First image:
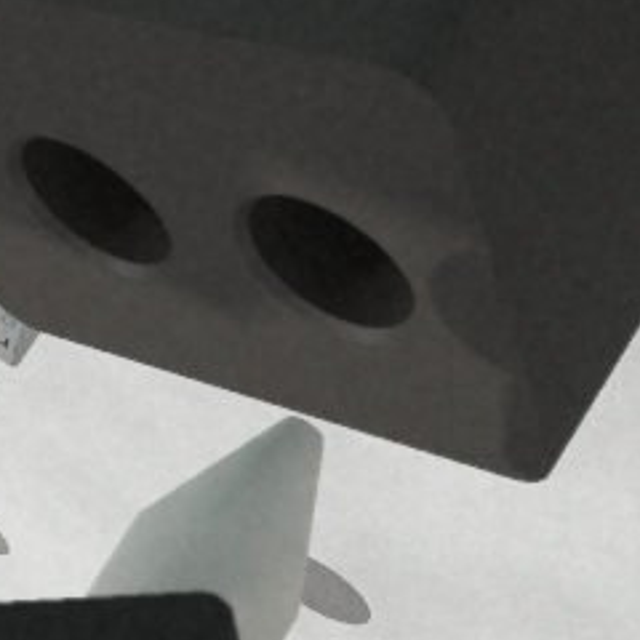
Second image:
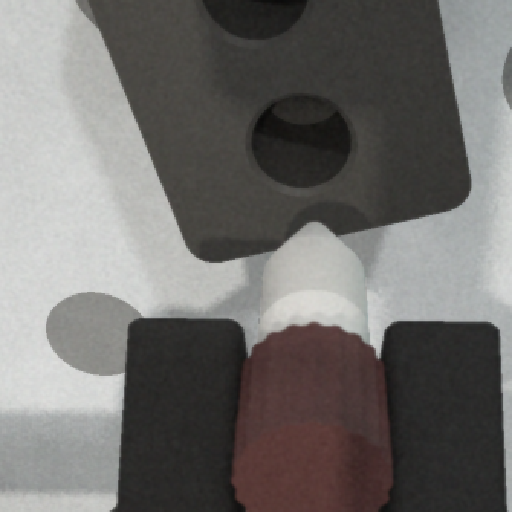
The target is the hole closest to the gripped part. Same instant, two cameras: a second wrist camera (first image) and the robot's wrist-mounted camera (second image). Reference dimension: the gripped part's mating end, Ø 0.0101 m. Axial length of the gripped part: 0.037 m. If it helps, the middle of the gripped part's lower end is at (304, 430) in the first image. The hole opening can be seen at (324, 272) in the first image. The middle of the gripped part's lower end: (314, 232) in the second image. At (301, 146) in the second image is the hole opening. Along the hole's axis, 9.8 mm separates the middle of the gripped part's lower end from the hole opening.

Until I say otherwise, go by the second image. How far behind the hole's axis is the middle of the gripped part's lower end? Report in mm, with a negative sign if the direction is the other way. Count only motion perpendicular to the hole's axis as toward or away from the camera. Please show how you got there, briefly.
The second image: tip at (314, 232), hole at (301, 146)
The first image: tip at (304, 430), hole at (324, 272)
Let g be the gap along the axis, d the offset away from the second image's camera, and s the offset to the right in the second image
s ≈ 1.6 mm
In the second image it looks 8.5 mm out along the axis: 0.46 g + 0.89 d - 0.01 s = 8.5
In the first image it looks 7.3 mm out along the axis: 0.89 g - 0.16 d - 0.44 s = 7.3
Solving: g = 9.8 mm, d = 4.5 mm
So: 4.5
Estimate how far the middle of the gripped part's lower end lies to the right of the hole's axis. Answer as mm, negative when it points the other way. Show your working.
Tip at (314, 232), hole at (301, 146)
Gap along the axis ≈ 9.8 mm
Pushed straight in, it lands at (315, 184)
Its miss has a component of 14.8 px to the right
Scale that way ≈ 9.19 px/mm
Offset = 14.8 / 9.19 = 1.6 mm
So: 1.6
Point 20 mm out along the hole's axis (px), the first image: (137, 559)
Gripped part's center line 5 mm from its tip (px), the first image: (256, 505)
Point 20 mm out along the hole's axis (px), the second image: (297, 247)
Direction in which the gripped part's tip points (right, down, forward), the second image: [0.01, -0.67, 0.74]
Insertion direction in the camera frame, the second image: [0.01, -0.67, 0.74]
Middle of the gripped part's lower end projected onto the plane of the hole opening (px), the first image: (395, 288)
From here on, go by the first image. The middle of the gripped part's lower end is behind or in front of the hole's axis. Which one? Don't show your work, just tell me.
In front
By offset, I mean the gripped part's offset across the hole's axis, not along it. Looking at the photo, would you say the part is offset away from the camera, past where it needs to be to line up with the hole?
No
